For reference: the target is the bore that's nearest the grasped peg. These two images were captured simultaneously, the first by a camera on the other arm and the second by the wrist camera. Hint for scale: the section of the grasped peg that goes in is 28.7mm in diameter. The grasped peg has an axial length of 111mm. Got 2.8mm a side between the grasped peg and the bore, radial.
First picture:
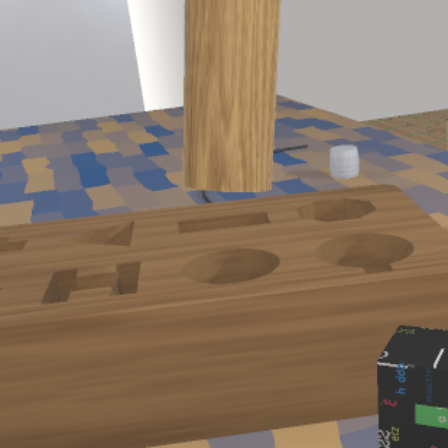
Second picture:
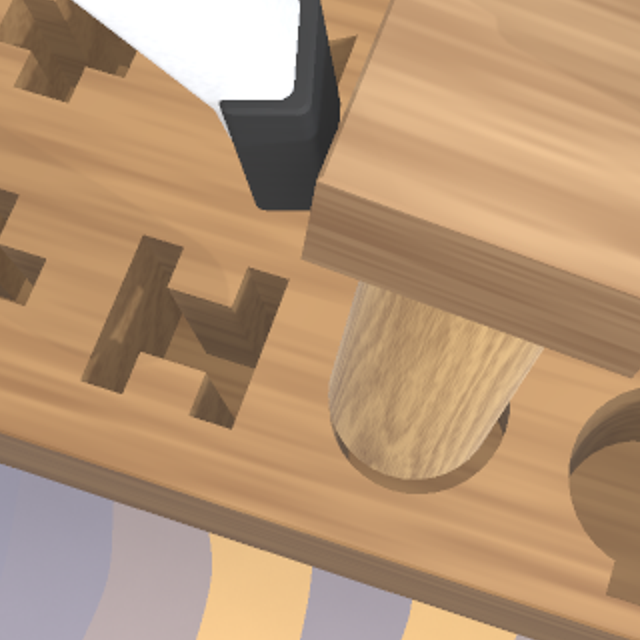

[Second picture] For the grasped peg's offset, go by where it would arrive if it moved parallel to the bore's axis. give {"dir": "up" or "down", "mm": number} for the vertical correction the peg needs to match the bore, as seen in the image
{"dir": "up", "mm": 6.0}
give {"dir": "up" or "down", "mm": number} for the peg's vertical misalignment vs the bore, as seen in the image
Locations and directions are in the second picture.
{"dir": "down", "mm": 6.0}
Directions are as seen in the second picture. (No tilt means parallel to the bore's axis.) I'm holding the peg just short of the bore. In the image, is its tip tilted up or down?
Down
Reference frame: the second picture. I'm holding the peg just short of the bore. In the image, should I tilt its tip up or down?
Up
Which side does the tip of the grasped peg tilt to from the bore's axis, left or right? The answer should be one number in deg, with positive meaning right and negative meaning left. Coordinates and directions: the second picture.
-10
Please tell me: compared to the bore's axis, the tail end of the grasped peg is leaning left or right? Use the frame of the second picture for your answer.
Right
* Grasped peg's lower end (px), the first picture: [227, 186]
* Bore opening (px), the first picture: [231, 265]
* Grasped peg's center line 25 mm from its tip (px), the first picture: [229, 105]
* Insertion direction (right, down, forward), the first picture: [0.07, 0.89, 0.45]
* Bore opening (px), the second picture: [419, 402]
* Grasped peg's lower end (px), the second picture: [412, 395]
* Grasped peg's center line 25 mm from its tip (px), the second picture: [434, 347]
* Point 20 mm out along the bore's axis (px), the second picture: [415, 375]
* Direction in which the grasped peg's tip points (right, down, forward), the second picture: [-0.18, 0.46, 0.87]
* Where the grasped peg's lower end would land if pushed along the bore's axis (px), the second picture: [418, 434]
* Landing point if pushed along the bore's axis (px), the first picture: [237, 270]
